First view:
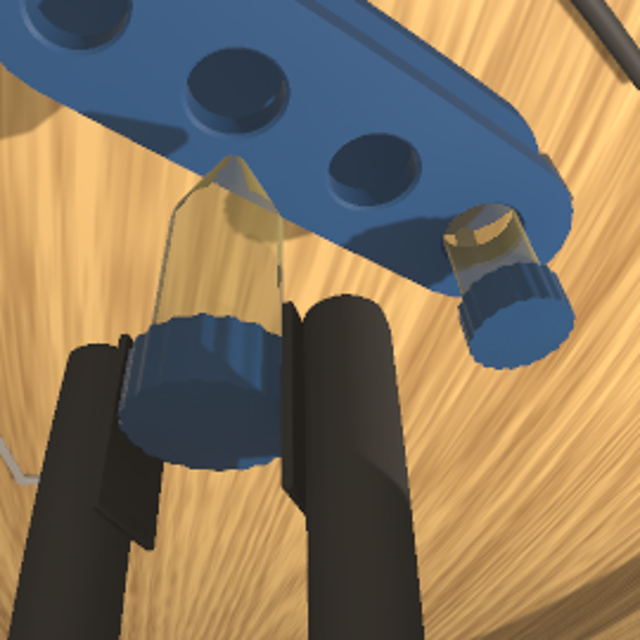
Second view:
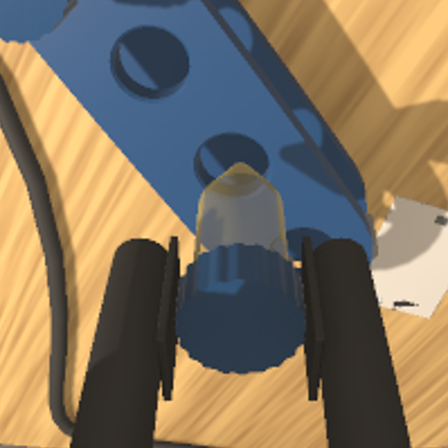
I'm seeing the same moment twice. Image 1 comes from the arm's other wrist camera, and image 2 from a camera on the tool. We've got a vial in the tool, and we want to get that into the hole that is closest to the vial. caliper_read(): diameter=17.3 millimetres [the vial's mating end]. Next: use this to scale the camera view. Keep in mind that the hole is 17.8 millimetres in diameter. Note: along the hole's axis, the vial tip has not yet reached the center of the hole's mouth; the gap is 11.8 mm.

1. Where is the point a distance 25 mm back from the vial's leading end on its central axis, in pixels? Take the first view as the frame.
(222, 274)
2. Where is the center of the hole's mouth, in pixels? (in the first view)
(235, 95)
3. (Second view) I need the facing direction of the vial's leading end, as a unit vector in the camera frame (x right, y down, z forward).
[0.00, -0.52, 0.86]
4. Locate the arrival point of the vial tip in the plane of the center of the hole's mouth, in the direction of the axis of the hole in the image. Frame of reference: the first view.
(232, 126)
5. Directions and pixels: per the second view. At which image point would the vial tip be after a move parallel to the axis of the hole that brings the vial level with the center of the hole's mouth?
(244, 145)
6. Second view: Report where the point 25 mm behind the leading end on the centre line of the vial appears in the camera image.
(240, 237)
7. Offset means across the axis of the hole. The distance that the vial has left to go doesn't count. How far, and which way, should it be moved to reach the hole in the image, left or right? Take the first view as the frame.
1 mm right
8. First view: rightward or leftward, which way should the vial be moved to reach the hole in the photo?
rightward
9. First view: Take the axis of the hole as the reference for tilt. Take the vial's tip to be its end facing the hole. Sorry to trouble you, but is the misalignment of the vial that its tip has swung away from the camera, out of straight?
No
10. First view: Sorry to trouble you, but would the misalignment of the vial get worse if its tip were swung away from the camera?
No
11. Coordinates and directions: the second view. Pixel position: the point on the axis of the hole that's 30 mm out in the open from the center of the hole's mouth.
(219, 240)
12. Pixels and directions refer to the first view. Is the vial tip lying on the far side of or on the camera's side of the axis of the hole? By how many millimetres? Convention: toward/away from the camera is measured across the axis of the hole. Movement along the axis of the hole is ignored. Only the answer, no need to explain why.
7 mm to the far side
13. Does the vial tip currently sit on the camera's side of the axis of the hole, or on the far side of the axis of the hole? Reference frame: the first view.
far side
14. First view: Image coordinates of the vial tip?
(233, 165)
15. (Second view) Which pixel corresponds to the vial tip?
(240, 170)
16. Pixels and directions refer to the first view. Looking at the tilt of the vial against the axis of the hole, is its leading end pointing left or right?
right
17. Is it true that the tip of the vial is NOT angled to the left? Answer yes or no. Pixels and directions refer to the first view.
yes
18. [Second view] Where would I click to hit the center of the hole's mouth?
(232, 167)
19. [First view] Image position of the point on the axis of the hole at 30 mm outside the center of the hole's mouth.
(238, 204)
